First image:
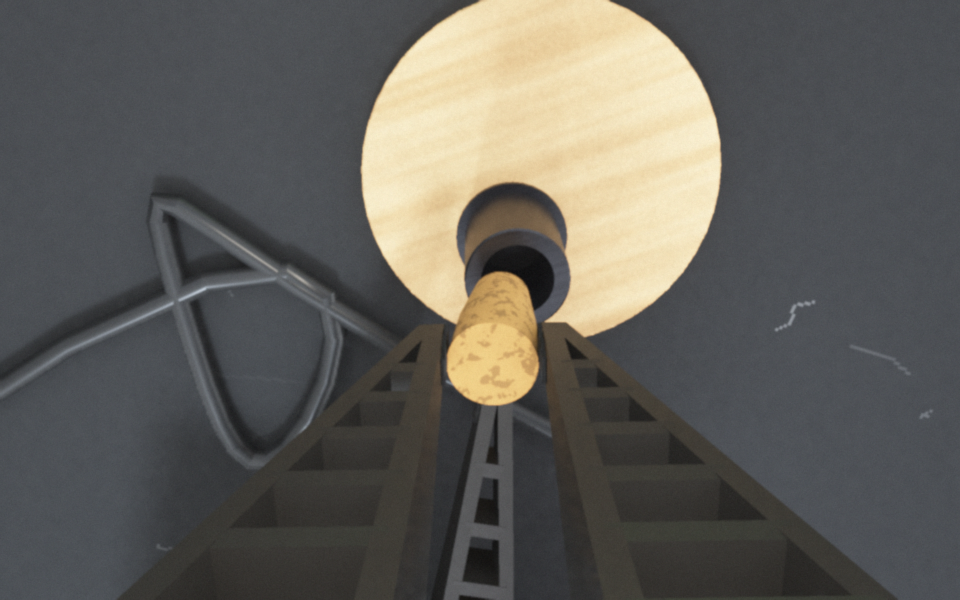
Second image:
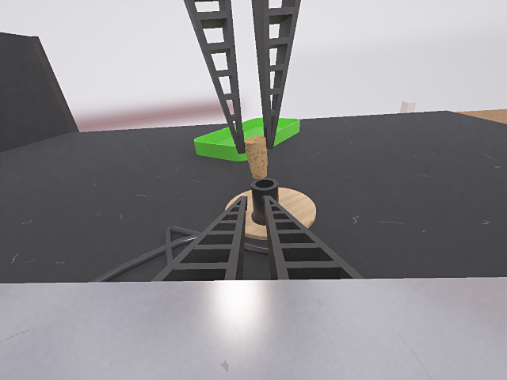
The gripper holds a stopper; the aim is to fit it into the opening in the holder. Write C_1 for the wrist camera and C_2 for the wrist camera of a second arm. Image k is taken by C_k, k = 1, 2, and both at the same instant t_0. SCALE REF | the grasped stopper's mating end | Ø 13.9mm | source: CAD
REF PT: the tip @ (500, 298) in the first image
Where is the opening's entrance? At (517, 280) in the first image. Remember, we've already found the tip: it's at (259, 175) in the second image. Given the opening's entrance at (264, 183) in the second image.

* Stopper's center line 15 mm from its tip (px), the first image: (496, 332)
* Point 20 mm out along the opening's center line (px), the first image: (522, 318)
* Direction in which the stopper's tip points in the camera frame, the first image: [0.07, -0.39, 0.92]
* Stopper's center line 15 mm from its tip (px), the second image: (257, 156)
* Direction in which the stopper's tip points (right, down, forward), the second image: [0.14, 0.85, 0.51]
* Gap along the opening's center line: 8 mm
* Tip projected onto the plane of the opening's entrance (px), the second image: (260, 184)
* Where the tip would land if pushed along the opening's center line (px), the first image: (499, 284)
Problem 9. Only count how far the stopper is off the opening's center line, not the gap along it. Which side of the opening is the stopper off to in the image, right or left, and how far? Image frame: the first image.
Left, 4 mm
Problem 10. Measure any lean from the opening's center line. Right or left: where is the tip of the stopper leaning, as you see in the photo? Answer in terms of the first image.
right
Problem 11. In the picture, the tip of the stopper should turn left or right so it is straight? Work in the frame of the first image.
left
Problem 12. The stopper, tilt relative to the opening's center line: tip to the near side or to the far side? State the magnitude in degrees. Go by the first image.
2° to the near side
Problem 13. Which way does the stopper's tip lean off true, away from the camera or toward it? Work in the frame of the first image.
Toward
